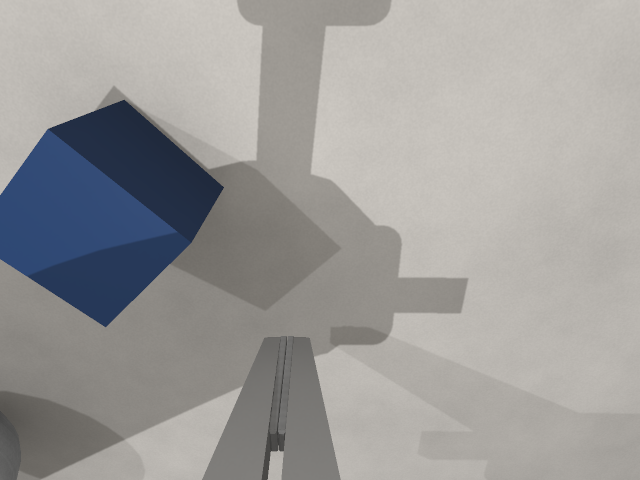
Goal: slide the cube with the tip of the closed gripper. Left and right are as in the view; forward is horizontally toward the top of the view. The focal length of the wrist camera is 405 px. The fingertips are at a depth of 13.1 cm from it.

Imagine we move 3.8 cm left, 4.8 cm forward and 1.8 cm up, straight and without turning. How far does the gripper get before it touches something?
About 4.1 cm

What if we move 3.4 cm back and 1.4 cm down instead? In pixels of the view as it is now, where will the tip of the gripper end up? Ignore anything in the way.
[293, 385]
